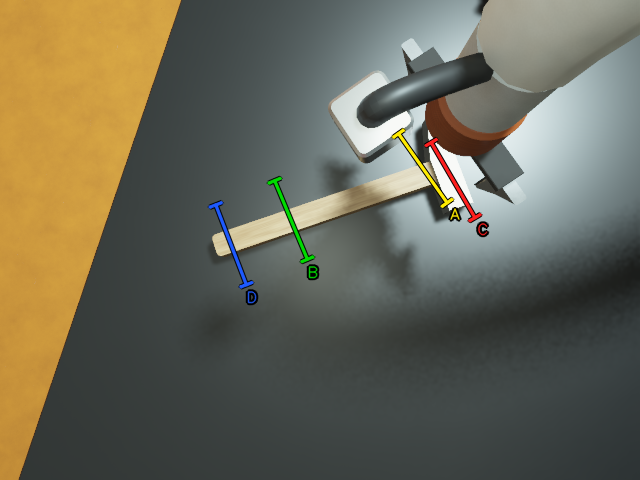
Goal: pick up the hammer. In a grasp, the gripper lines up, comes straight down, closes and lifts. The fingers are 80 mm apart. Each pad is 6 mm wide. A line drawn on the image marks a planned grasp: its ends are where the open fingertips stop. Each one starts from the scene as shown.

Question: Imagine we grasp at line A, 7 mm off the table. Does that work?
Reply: No.

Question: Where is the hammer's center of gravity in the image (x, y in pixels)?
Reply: (428, 177)

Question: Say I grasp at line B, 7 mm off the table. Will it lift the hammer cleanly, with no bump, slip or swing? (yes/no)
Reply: no
